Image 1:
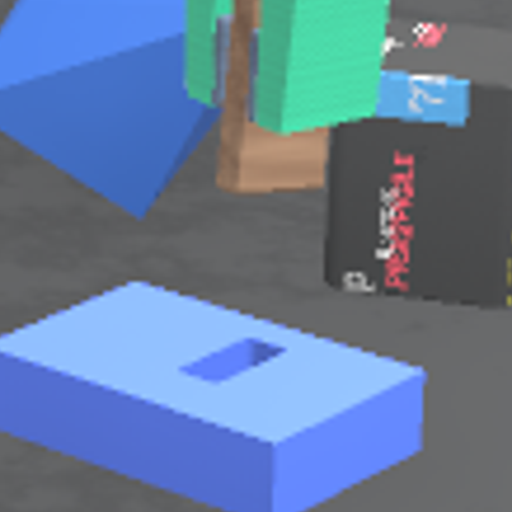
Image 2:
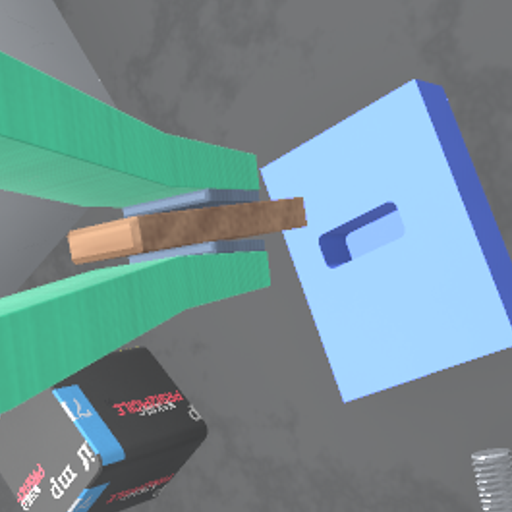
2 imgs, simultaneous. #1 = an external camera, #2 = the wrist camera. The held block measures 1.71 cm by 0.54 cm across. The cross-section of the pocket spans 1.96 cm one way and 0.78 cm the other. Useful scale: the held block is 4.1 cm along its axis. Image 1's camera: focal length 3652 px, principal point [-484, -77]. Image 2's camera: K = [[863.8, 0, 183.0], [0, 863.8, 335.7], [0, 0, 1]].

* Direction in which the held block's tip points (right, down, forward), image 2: [0.71, -0.18, 0.68]
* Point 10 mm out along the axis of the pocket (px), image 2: [336, 237]
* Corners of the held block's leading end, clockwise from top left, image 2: [238, 213], [304, 199], [307, 223], [242, 235]
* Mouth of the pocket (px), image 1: [232, 360]
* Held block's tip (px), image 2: [271, 218]
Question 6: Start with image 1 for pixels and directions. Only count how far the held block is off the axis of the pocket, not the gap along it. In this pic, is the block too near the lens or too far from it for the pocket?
Too near
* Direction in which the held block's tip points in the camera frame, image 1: [-0.06, 0.99, 0.15]
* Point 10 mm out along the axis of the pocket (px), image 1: [235, 300]
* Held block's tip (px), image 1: [269, 190]
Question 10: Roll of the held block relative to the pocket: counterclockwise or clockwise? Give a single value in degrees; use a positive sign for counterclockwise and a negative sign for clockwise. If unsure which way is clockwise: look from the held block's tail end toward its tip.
-15
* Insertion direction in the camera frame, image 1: [0.01, 0.96, 0.26]
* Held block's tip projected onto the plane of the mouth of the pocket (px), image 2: [348, 217]
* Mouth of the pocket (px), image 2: [360, 236]
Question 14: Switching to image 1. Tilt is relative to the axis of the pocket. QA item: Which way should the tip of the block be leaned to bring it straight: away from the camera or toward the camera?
The tip should be leaned 7° away from the camera.
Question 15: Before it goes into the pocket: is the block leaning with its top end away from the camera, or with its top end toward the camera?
away
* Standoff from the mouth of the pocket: 29.0 mm
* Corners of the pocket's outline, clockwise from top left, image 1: [174, 370], [248, 337], [290, 350], [216, 384]
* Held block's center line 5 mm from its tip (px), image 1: [272, 158]
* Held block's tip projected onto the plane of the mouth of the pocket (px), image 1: [261, 366]
